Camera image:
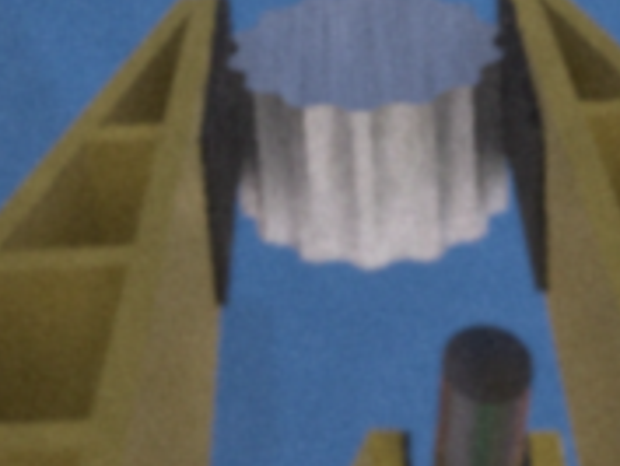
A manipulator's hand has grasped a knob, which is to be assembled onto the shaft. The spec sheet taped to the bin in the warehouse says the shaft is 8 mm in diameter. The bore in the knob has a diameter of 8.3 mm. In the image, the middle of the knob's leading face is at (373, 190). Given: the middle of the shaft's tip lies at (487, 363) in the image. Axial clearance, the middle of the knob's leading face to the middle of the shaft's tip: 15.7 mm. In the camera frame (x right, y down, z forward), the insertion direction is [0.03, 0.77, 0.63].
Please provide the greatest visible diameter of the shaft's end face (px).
95 px
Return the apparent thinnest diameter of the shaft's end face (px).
79 px
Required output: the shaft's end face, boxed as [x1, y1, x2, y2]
[441, 324, 534, 404]
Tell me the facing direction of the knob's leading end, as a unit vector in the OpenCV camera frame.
[0.08, 0.94, 0.33]
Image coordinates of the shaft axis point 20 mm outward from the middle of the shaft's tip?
(505, 216)
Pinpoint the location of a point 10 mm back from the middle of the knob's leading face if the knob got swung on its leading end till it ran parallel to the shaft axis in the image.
(376, 109)
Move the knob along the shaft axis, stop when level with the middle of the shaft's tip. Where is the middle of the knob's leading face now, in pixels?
(369, 304)
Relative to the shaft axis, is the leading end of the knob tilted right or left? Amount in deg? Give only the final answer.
right, 6 degrees
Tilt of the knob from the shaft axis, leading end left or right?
right
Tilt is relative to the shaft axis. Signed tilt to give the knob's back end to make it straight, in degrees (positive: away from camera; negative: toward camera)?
-19°
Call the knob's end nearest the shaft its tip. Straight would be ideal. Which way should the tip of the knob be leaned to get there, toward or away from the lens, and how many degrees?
Away from the lens, 19°
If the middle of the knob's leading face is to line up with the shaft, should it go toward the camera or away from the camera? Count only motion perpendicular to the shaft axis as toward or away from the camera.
toward
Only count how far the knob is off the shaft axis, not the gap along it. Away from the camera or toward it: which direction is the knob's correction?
Toward the camera.
